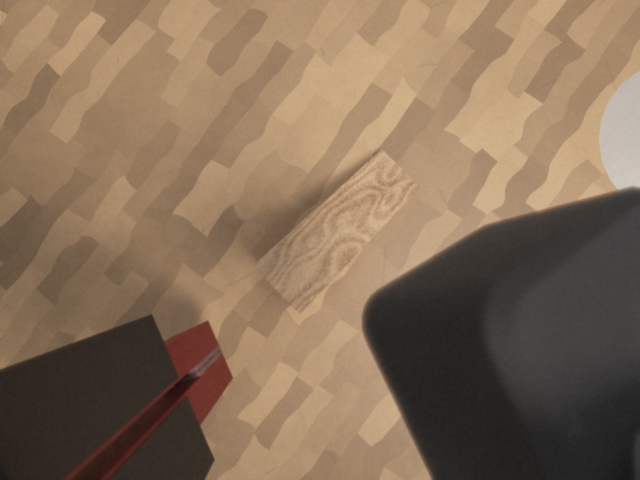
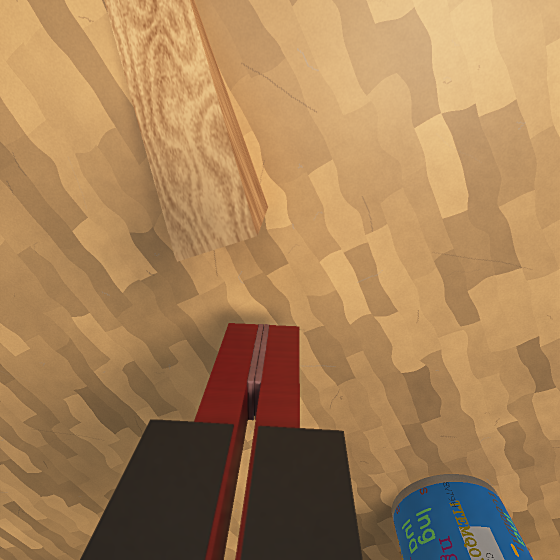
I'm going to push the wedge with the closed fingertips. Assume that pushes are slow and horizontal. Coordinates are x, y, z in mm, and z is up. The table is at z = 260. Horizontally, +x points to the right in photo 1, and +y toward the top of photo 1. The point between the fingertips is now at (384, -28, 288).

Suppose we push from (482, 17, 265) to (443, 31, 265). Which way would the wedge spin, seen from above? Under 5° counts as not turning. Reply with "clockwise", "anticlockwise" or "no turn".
anticlockwise
